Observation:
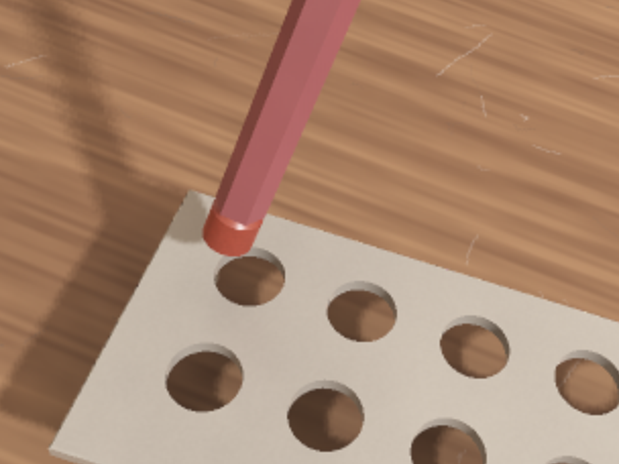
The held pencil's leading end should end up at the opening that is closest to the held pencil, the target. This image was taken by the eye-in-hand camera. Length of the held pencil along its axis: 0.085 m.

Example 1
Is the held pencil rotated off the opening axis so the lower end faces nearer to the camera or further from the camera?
Nearer

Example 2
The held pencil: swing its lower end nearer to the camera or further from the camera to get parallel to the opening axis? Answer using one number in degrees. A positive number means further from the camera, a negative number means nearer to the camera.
9

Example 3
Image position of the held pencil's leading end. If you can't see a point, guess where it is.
(226, 241)

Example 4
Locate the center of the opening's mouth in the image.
(250, 276)

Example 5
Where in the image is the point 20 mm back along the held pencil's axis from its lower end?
(261, 156)

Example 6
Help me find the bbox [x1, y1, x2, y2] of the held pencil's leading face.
[206, 226, 245, 256]

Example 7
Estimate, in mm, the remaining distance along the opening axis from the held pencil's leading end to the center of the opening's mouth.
10.4 mm

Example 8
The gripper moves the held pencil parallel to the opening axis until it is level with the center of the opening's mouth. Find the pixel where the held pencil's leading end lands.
(225, 274)

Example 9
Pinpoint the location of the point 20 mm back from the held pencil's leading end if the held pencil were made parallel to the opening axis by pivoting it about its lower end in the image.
(227, 166)
